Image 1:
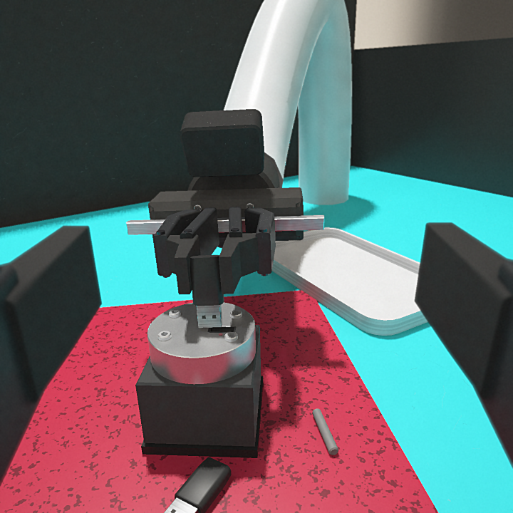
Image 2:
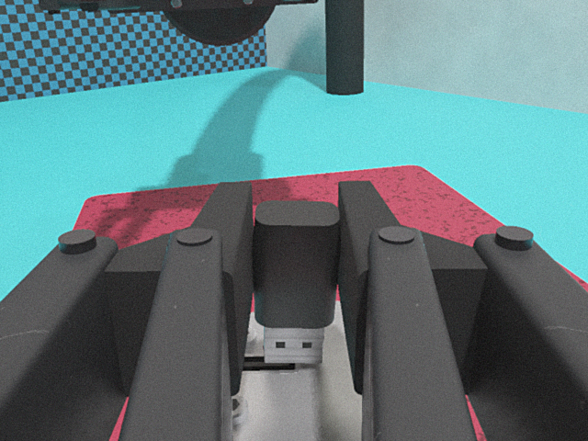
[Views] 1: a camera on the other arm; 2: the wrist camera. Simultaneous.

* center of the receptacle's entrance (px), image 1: [221, 329]
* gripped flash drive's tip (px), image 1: [210, 326]
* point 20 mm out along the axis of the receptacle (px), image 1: [219, 294]
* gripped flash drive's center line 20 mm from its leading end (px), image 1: [207, 288]
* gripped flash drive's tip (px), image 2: [293, 355]
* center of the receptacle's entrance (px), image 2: [266, 363]
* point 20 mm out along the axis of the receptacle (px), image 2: [260, 280]
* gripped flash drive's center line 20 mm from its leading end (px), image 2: [295, 284]
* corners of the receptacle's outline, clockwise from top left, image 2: [237, 356], [295, 355], [295, 370], [235, 371]
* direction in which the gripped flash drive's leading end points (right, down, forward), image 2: [-0.02, 0.81, 0.58]
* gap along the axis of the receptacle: 2 mm
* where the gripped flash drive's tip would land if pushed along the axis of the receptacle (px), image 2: [293, 362]
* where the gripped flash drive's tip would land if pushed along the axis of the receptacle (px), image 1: [210, 329]

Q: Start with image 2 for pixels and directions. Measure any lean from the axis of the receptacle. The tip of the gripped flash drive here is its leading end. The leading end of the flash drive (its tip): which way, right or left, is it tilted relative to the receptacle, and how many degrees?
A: Left, 2.3°

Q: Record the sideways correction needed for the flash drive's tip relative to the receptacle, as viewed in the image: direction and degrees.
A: Right, 2.3°

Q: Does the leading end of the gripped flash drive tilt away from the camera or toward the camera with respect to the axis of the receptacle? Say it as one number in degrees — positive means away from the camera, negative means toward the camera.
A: +12.6

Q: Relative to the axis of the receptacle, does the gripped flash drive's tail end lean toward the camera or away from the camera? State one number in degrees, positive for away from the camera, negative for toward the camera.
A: -12.6

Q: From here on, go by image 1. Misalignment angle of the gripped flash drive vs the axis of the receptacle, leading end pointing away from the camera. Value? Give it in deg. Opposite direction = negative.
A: -12.8

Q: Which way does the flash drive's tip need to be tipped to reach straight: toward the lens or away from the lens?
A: Away from the lens, by 12.8°.

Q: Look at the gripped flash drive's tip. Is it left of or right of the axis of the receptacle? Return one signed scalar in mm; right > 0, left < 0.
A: -6

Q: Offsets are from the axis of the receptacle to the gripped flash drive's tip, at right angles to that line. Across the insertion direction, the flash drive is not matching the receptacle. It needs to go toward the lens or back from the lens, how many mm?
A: Toward the lens, 1 mm.

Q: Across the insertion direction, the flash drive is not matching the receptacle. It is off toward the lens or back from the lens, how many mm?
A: Back from the lens, 1 mm.
